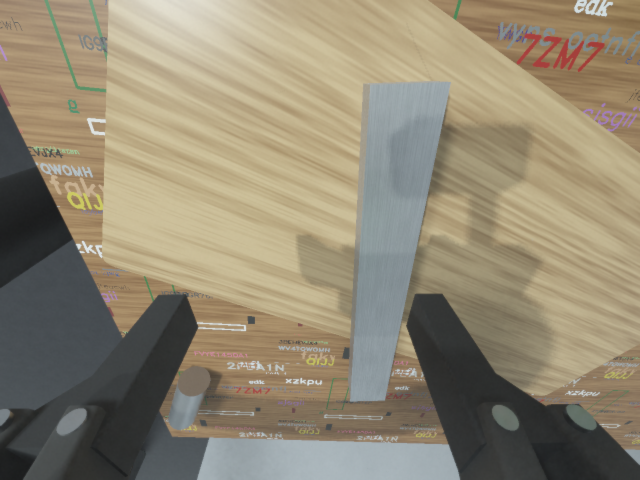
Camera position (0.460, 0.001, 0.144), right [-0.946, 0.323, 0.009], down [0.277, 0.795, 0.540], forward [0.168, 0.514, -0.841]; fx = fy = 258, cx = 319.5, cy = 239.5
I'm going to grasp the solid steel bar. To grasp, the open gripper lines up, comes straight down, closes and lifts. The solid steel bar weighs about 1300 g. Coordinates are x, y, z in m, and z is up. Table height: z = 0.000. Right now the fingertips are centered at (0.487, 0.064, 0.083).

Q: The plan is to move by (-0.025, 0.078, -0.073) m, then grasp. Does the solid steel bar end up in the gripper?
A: Yes

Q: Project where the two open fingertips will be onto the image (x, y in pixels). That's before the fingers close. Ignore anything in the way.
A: (326, 296) and (429, 295)

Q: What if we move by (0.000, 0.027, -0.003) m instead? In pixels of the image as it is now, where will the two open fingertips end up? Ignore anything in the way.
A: (235, 350) and (417, 349)

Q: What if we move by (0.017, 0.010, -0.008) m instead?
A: (178, 323) and (365, 322)
